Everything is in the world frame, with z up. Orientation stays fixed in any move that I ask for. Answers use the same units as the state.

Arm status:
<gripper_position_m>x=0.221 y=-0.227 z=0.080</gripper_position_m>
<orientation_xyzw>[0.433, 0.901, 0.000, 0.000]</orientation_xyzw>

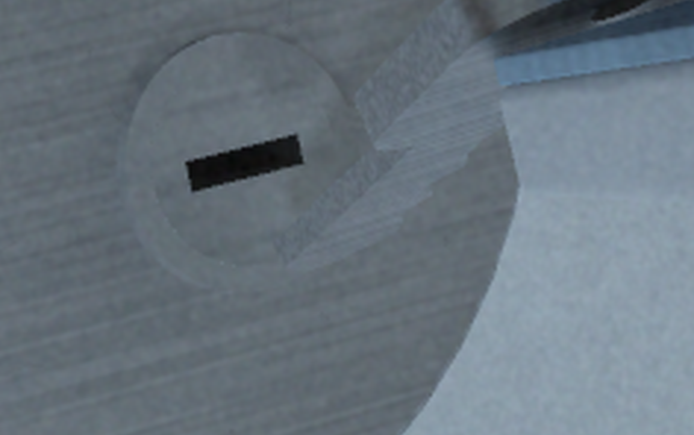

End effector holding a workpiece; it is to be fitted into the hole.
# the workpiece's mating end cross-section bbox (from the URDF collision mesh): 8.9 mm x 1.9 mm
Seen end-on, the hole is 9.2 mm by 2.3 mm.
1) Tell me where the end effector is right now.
x=0.221 y=-0.227 z=0.080
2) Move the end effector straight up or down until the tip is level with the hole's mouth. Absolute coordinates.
x=0.221 y=-0.227 z=0.072
